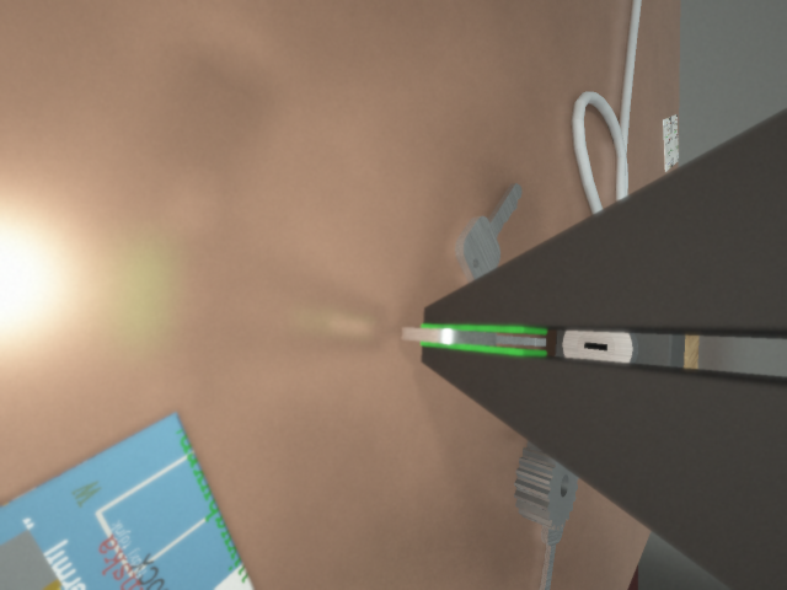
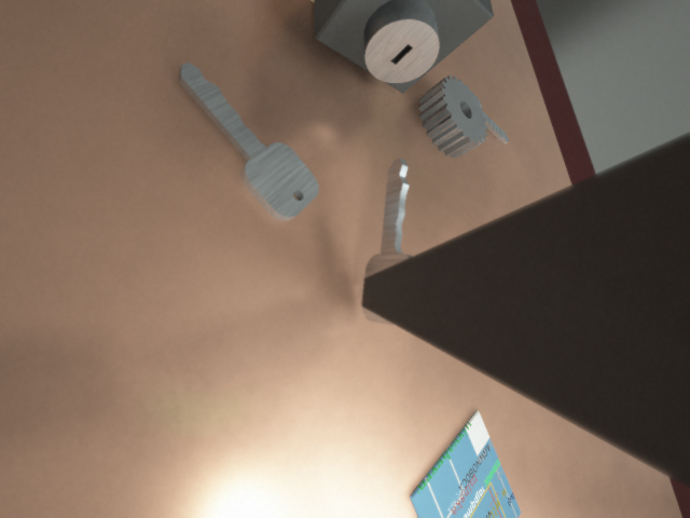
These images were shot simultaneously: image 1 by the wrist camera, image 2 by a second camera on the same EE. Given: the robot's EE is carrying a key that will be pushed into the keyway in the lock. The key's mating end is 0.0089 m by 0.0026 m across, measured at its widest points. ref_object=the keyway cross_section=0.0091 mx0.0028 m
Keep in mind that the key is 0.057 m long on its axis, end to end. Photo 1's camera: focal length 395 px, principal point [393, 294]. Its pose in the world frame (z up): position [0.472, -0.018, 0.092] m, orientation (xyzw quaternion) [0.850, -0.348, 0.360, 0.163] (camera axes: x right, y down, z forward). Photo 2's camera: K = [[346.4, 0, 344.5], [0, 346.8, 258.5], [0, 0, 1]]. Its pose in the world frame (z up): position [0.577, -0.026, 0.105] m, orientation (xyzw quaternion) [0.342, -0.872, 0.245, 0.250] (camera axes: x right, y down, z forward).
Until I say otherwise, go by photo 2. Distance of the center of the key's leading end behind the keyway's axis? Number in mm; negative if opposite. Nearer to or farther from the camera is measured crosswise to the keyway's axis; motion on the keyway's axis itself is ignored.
3

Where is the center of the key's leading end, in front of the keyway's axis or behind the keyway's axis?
behind

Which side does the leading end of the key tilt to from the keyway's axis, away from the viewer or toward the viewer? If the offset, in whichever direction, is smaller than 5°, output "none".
toward

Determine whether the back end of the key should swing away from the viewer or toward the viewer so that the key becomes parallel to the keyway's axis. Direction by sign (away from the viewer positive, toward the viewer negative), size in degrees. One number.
-9

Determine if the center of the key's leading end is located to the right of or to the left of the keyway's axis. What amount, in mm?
left, 4 mm
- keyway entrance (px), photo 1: [595, 346]
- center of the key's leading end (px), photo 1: [542, 342]
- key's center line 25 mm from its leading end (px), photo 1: [494, 339]
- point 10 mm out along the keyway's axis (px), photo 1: [588, 346]
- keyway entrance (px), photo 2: [401, 54]
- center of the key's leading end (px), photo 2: [399, 160]
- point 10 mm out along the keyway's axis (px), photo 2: [403, 75]
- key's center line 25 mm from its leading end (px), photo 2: [393, 230]
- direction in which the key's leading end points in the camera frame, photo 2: [0.10, -0.99, 0.12]
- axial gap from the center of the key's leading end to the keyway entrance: 43 mm
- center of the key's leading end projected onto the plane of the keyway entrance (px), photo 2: [391, 63]
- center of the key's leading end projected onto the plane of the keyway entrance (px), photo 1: [582, 344]

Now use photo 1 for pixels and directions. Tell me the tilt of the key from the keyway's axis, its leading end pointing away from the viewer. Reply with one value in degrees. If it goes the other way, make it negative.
-13

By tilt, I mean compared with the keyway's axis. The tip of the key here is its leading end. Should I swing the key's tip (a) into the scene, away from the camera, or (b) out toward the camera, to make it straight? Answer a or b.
a
